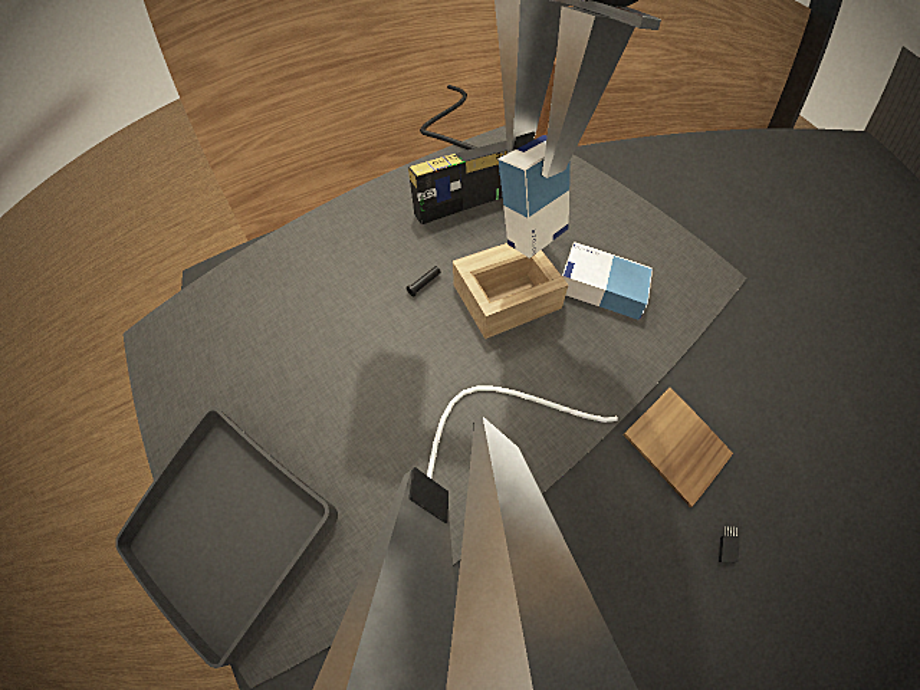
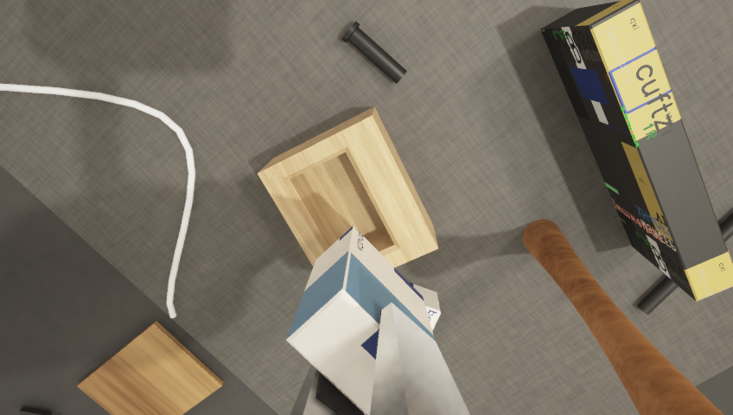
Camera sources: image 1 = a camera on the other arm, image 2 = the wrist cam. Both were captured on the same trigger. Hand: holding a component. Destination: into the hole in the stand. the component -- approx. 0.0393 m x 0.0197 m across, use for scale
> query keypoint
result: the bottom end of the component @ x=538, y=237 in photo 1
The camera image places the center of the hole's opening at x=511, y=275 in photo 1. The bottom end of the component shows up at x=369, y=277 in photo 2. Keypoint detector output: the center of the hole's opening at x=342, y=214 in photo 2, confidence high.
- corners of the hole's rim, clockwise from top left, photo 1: x=473, y=273, x=530, y=253, x=549, y=278, x=490, y=300
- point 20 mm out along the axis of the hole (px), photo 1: x=514, y=255
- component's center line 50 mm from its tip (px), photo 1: x=536, y=174
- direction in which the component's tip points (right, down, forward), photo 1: [0.16, 0.56, 0.81]
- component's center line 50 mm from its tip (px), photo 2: x=369, y=337
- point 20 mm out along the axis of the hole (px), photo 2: x=337, y=232
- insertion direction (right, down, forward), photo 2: [0.04, -0.34, 0.94]
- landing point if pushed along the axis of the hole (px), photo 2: x=372, y=250
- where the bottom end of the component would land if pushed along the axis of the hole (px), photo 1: x=534, y=263
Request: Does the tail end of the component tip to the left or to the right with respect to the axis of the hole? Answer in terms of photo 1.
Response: left
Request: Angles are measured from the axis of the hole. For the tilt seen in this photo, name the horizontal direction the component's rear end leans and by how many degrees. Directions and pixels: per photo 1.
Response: Left, 8°
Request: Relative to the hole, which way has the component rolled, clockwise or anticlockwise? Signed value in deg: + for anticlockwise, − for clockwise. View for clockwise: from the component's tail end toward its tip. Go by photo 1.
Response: +17
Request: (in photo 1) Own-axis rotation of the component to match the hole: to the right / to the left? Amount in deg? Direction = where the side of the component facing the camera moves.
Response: left, 17°
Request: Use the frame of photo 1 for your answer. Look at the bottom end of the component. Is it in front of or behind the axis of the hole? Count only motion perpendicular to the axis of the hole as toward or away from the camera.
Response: behind
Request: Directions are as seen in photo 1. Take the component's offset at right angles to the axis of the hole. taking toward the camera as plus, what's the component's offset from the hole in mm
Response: -15 mm
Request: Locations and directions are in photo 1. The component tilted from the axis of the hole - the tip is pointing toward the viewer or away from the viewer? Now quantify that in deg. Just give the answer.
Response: toward, 1°
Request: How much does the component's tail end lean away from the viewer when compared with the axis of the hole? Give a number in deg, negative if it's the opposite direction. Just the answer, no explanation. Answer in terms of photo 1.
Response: +1
